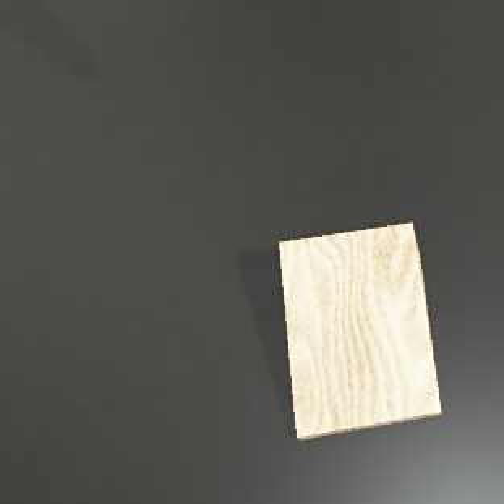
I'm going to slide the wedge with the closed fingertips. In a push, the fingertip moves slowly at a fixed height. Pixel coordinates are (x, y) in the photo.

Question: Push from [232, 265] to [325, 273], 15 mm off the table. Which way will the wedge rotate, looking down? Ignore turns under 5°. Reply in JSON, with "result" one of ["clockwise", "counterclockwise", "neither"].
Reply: {"result": "clockwise"}

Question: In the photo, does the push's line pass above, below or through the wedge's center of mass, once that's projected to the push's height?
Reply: Above it

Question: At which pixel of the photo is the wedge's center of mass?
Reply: [359, 310]

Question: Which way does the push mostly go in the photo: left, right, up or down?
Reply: right
